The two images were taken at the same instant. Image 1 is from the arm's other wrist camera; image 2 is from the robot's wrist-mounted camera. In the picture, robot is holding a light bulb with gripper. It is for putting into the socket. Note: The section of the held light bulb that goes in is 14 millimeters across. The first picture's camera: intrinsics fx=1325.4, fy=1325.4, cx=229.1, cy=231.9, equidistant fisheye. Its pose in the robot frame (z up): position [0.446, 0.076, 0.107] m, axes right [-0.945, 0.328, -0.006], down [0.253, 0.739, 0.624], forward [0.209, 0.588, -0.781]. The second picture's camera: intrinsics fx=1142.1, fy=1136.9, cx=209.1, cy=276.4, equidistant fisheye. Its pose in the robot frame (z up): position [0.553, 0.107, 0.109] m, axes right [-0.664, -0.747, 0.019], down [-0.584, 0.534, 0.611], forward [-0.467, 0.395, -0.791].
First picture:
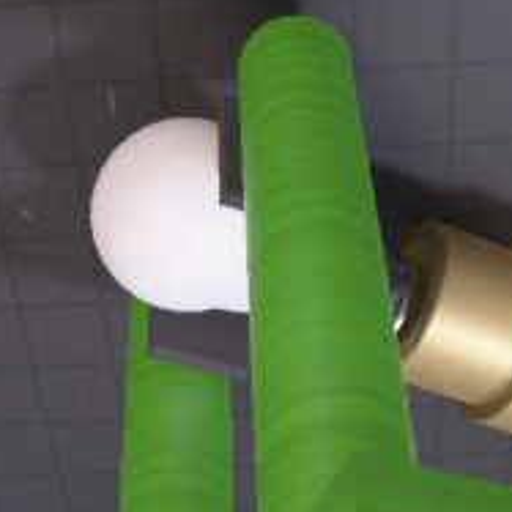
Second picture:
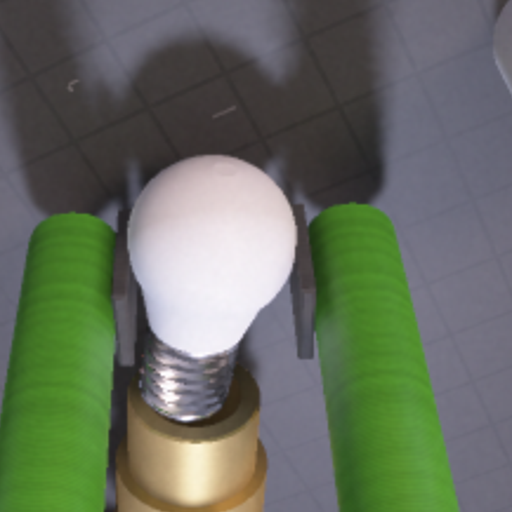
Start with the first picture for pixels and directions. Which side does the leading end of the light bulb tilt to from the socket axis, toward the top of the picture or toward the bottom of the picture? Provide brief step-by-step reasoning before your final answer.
Leading end at (384, 307)
30 mm back along its center line: (180, 210)
If it were straight, that would be at (167, 229)
The difference has a component of 22.4 px toward the top of the picture
At about 8.32 px/mm, that's 22.4 / 8.32 = 2.7 mm
Its rear end leans asin(2.7 / 30) = 5° that way, so its leading end points toward the bottom of the picture
=> Down
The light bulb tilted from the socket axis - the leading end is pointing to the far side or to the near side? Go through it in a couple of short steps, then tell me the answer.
Leading end at (384, 307)
30 mm back along its center line: (180, 210)
If it were straight, that would be at (167, 229)
The difference has a component of 3.9 px to the near side
At about 1.78 px/mm, that's 3.9 / 1.78 = 2.2 mm
Its rear end leans asin(2.2 / 30) = 4° that way, so its leading end points to the far side
=> Far side
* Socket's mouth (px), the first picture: (403, 295)
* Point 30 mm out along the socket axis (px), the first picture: (187, 217)
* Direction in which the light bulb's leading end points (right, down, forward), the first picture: [0.86, 0.40, 0.32]
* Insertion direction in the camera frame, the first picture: [0.91, 0.33, 0.25]
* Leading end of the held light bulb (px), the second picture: (183, 390)
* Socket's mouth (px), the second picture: (194, 393)
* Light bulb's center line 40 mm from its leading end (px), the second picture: (224, 172)
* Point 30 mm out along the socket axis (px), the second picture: (200, 236)
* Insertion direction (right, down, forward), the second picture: [-0.04, 0.79, 0.61]
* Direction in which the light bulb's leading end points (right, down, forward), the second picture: [-0.15, 0.78, 0.61]
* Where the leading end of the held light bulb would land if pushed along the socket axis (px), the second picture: (182, 399)
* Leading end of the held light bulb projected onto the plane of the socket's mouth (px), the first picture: (397, 311)
